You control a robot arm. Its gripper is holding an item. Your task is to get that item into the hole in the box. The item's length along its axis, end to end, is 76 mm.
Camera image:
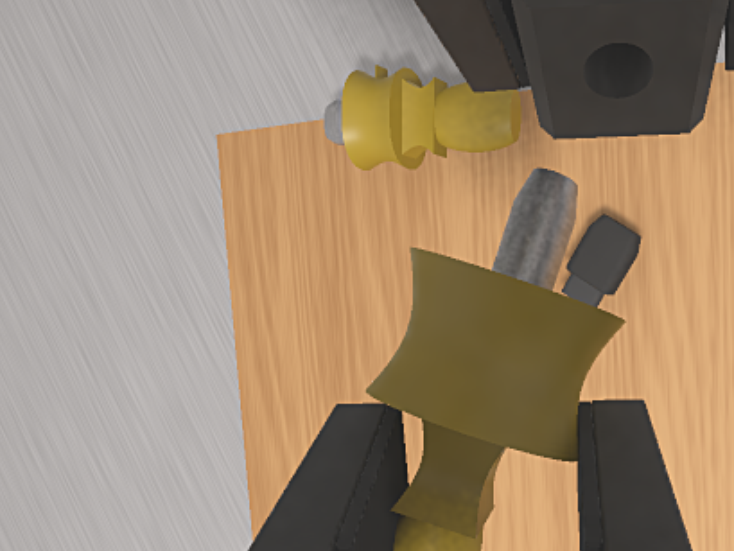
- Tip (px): [555, 179]
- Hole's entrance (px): [618, 72]
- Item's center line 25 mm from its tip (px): [496, 359]
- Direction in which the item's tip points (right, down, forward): [0.32, -0.94, -0.11]
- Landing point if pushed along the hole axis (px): [554, 73]
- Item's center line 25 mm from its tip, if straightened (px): [557, 367]

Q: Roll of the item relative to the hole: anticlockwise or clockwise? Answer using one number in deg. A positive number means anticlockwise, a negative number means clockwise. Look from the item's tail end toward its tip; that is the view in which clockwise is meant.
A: -4

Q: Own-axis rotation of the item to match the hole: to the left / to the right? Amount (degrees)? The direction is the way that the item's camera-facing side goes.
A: 4° left

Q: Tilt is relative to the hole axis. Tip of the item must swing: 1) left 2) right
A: 1

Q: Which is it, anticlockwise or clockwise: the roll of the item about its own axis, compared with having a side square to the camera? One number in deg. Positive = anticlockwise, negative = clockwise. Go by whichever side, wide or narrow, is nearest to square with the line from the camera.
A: +5

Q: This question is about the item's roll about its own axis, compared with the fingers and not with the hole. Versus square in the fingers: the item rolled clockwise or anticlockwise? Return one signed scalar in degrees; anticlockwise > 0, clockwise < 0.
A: +1

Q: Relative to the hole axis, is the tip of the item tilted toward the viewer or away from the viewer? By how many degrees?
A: 8° toward
